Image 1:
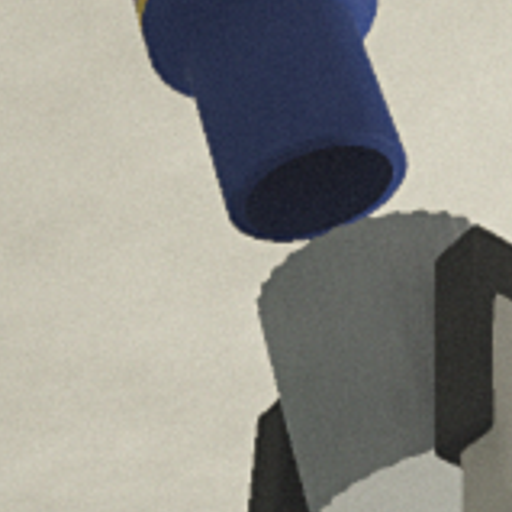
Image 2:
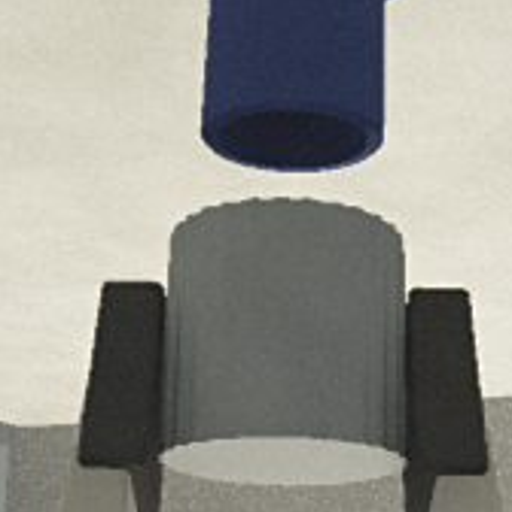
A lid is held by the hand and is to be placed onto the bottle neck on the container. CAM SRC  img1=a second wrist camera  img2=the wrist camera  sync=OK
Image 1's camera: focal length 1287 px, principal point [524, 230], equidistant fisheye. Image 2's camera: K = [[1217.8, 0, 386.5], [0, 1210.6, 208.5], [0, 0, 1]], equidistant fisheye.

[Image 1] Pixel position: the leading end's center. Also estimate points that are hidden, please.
[375, 281]

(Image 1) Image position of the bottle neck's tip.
[319, 192]

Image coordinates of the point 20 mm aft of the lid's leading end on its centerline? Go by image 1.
[430, 455]

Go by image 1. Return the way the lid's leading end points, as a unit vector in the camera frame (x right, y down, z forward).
[-0.31, -0.82, 0.48]

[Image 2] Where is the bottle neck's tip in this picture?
[292, 141]

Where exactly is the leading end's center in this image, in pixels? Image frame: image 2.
[287, 243]

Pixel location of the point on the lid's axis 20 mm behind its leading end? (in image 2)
[283, 423]

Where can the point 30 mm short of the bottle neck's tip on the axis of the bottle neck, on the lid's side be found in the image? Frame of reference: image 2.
[284, 415]

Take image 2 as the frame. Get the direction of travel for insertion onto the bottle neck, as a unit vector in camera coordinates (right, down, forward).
[0.00, -0.94, 0.33]

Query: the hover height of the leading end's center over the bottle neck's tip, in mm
10.5 mm

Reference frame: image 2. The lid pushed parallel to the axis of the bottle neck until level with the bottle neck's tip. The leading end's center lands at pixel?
[289, 154]

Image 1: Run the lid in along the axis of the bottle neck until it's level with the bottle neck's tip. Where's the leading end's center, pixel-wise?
[346, 197]

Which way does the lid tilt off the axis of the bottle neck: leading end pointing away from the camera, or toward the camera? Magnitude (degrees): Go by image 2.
Away, 4°

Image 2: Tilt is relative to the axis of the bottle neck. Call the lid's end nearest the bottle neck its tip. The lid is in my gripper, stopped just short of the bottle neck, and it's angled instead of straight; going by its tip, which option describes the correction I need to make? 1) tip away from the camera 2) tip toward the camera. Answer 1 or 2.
2

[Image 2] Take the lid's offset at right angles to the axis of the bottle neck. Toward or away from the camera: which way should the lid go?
Toward the camera

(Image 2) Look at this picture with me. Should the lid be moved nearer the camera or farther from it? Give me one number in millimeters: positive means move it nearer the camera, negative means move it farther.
+3.8 mm

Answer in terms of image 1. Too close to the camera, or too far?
Too far.
